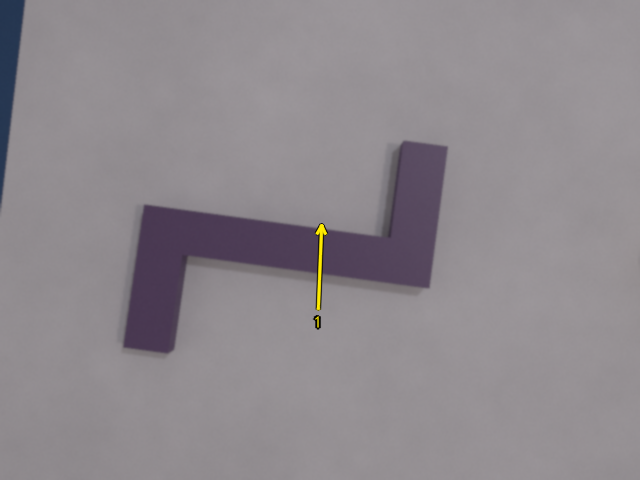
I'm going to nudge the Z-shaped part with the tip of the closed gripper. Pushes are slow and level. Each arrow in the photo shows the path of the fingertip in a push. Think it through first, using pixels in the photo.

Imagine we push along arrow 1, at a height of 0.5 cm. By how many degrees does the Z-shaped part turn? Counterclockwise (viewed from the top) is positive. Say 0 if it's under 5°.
Center of mass: (287, 246)
Path: (318, 308) to (321, 225)
Looking along the push, its line passes 1.8 cm right of the center of mass.
Pushing on the right turns it counterclockwise.
Answer: 17
